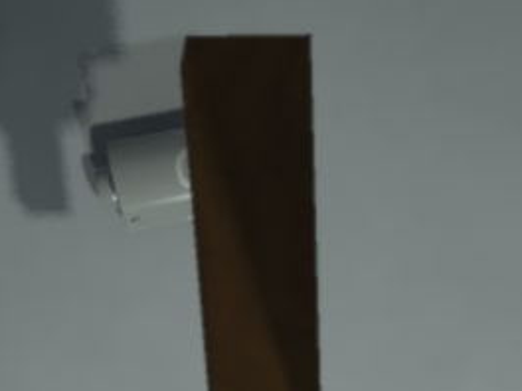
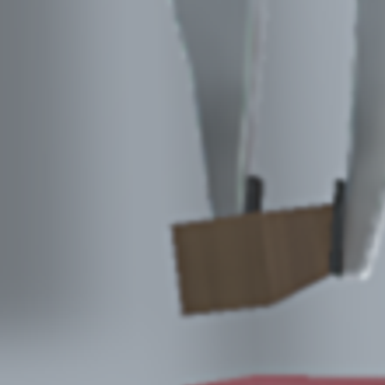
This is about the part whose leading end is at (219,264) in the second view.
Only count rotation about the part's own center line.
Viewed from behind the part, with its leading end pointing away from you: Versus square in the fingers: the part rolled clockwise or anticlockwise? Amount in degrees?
clockwise, 10°
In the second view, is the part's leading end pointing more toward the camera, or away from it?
toward
